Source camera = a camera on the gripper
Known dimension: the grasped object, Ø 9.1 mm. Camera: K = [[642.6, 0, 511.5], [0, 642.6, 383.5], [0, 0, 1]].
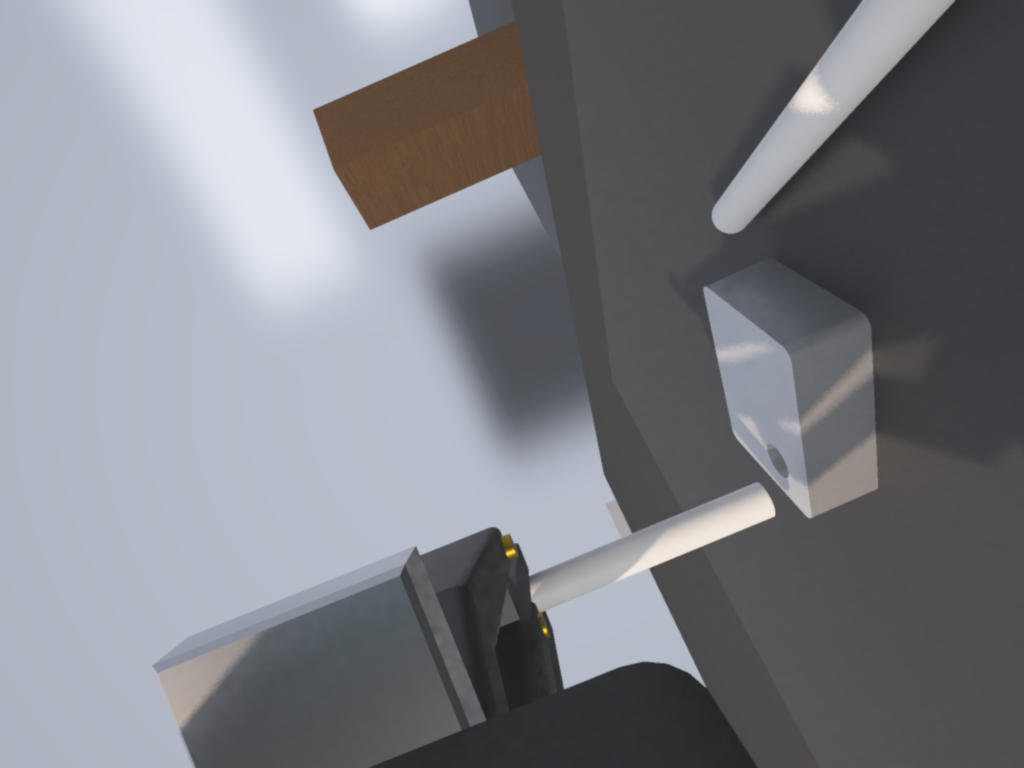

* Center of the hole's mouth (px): [777, 460]
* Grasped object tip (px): [764, 499]
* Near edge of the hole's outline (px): [783, 457]
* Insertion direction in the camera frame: [0.92, -0.40, 0.00]
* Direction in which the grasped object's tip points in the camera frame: [0.92, -0.38, 0.00]
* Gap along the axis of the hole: 7.1 mm
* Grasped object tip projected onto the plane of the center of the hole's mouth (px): [790, 487]
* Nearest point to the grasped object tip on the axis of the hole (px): [751, 472]

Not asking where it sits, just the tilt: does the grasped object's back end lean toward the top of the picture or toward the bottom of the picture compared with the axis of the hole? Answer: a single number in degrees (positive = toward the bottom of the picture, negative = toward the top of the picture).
-1.3

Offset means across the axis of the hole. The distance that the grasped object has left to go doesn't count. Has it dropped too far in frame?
Yes

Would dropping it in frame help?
No
